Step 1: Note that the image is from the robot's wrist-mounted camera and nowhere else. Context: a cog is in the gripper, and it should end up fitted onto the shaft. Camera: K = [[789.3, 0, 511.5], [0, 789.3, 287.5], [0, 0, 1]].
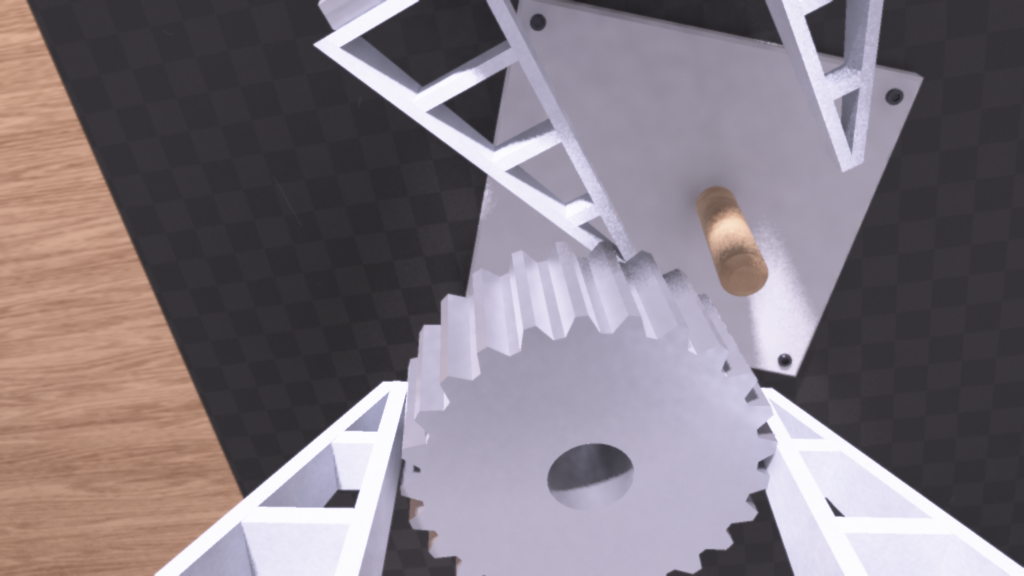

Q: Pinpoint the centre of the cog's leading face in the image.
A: [570, 387]

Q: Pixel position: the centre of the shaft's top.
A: [745, 279]

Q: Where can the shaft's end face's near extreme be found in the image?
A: [743, 266]

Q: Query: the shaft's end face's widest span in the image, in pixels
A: 31 px

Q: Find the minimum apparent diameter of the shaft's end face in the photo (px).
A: 26 px

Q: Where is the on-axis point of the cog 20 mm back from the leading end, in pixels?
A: [587, 463]

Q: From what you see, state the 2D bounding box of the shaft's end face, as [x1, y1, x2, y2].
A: [730, 266, 760, 292]

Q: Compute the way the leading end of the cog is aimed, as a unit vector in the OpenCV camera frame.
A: [-0.07, -0.48, 0.87]

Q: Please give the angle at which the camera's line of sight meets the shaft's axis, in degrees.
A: 29°

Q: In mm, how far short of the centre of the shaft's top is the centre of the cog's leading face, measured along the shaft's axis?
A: 37 mm

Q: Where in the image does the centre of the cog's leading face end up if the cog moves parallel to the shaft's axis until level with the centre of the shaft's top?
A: [573, 290]

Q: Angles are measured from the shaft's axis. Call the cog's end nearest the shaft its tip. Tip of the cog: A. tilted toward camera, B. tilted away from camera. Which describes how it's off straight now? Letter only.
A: A

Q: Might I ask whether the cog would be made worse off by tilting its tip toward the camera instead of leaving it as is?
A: Yes
